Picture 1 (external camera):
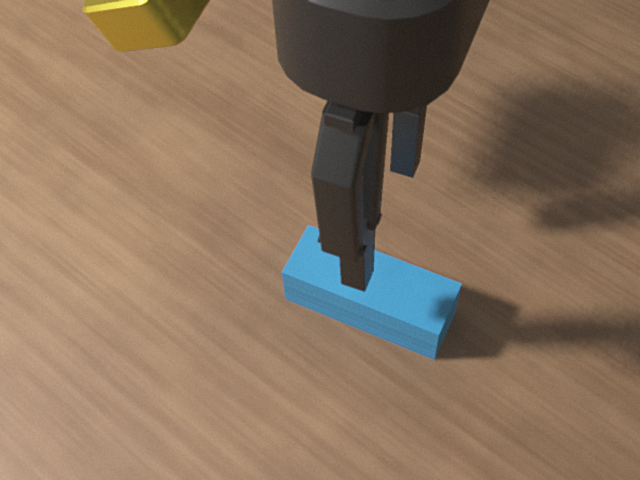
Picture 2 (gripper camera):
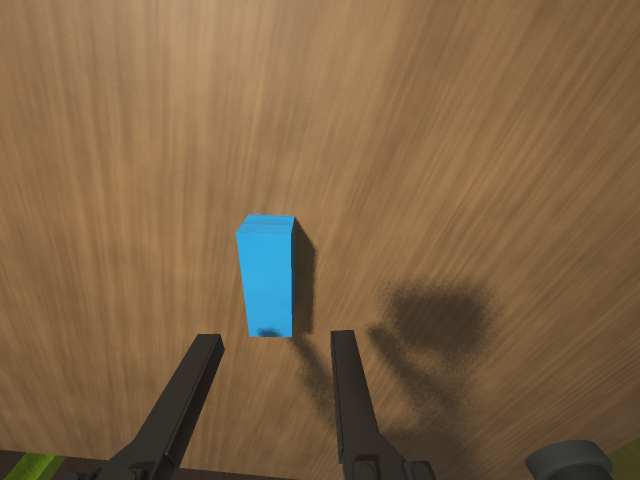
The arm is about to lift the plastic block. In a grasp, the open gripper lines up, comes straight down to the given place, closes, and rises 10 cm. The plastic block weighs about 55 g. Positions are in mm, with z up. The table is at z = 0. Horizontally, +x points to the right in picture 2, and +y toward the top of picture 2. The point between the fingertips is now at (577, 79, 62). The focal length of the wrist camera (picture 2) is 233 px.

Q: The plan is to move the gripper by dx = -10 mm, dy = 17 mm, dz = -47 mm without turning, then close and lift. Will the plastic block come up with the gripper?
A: Yes

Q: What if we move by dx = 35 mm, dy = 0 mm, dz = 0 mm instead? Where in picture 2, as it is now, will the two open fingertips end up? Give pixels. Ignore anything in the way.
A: (296, 340) and (402, 337)

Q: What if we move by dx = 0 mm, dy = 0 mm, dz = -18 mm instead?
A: (234, 314) and (328, 311)

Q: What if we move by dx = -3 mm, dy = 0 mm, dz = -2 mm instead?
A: (217, 338) and (323, 335)

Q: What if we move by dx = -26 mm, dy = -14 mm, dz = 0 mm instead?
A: (174, 362) and (277, 359)

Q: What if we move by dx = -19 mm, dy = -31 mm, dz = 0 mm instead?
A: (197, 382) and (292, 379)

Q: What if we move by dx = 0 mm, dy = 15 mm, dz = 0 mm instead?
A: (216, 317) and (331, 314)

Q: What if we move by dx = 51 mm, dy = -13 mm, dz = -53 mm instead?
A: (325, 289) and (397, 287)
